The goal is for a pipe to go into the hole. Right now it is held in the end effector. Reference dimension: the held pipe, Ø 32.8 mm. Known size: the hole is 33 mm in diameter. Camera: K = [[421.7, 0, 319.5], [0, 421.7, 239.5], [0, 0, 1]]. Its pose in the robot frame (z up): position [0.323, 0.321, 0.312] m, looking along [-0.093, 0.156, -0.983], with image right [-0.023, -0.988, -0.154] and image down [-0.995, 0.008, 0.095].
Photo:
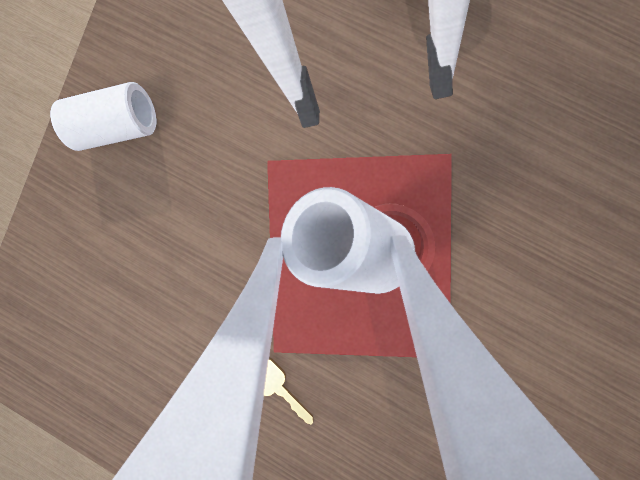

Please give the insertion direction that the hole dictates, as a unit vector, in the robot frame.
[0.00, 0.00, -1.00]
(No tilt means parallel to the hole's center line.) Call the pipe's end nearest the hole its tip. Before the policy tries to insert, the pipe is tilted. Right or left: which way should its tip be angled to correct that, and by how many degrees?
Left, 19 degrees
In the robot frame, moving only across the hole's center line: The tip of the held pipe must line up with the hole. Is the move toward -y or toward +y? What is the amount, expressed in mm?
6.0 mm -y
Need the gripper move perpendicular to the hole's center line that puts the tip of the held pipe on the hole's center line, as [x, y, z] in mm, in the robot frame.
[-0.7, -6.0, 0.0]
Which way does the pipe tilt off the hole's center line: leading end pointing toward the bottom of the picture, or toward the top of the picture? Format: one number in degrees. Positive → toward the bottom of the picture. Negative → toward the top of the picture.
14
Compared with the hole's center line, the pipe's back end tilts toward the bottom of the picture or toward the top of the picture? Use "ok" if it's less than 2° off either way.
up
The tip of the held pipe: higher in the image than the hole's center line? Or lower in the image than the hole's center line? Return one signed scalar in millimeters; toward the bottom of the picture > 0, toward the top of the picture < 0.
-0.5
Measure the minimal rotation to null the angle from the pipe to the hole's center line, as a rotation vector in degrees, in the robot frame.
[19, -14, 0]
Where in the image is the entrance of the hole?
(390, 247)
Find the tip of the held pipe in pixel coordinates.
(377, 254)
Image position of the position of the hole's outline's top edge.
(391, 214)
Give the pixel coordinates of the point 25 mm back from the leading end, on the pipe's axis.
(354, 247)
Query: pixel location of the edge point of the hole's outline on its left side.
(358, 246)
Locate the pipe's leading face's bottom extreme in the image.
(373, 293)
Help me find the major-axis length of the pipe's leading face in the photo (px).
76
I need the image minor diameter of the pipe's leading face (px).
71
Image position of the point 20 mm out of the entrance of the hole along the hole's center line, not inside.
(391, 252)
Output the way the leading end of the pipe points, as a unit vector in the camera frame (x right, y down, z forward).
[0.47, 0.15, 0.87]
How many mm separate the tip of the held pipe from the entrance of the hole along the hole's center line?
Unclear when looking along the axis: roughly 31 to 53 mm. A side view would settle it.
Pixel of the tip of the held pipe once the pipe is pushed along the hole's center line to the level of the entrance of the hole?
(378, 246)
